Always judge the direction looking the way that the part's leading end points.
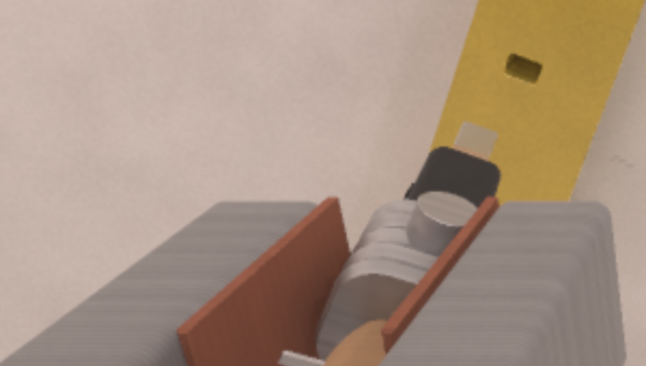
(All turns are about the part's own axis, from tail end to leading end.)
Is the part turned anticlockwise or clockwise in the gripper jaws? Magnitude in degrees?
Clockwise, 28°
